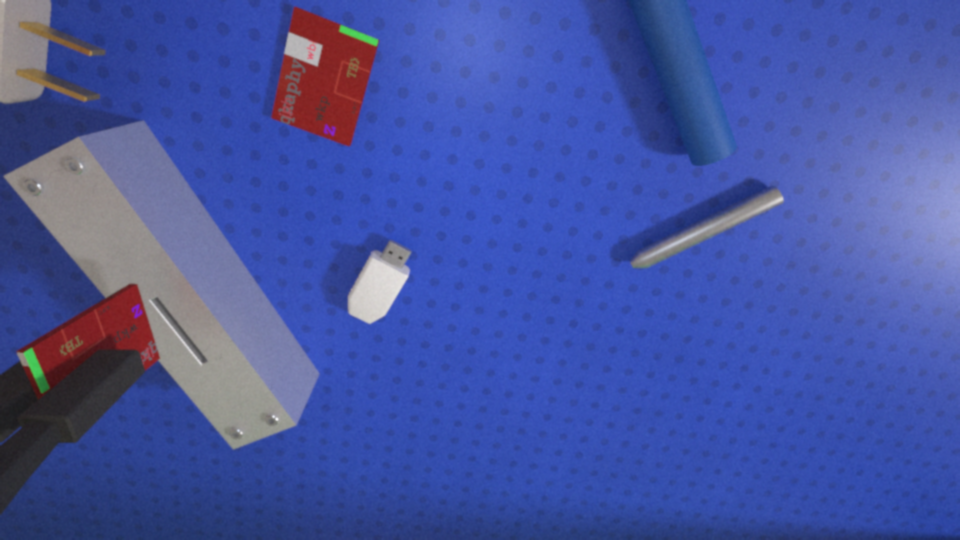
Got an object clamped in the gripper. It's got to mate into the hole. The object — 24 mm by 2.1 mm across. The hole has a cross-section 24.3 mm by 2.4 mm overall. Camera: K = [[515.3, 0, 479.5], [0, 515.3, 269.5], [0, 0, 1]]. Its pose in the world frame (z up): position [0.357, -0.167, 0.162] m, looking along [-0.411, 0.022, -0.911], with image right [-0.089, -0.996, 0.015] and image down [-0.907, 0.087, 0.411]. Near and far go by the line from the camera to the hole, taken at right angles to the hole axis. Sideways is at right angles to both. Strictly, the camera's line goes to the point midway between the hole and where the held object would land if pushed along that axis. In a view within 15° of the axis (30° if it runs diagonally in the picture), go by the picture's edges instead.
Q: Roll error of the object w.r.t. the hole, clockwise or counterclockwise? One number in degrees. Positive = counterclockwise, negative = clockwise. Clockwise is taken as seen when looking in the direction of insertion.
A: -25
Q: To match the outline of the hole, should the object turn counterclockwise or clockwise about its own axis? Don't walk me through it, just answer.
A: Counterclockwise
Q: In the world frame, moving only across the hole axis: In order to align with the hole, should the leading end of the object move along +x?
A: No
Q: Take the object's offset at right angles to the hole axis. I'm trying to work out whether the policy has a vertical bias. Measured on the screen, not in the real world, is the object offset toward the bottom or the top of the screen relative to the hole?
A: Top
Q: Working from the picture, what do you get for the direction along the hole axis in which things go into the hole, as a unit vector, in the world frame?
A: [0.00, 0.00, -1.00]
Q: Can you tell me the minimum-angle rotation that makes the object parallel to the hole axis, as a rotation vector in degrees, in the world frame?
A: [10, 1, 0]
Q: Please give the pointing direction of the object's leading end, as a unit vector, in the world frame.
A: [0.01, -0.18, -0.98]
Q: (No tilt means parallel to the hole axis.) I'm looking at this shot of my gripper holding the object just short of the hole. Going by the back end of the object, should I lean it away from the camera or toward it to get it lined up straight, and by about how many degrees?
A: Toward the camera, 9°
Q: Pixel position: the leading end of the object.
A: (146, 321)
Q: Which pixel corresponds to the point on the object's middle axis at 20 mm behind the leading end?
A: (85, 364)
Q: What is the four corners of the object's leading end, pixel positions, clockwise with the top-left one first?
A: (130, 282), (137, 283), (160, 357), (154, 357)
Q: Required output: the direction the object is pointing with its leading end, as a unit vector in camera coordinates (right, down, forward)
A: [0.16, -0.43, 0.89]
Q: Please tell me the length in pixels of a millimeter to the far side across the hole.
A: 2.8
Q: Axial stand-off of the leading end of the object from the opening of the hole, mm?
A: 8 mm
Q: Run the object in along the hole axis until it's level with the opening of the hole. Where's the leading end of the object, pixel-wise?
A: (162, 307)
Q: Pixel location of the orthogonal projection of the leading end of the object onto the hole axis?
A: (165, 346)
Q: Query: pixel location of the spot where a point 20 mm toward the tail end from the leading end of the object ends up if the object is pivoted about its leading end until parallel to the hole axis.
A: (98, 363)
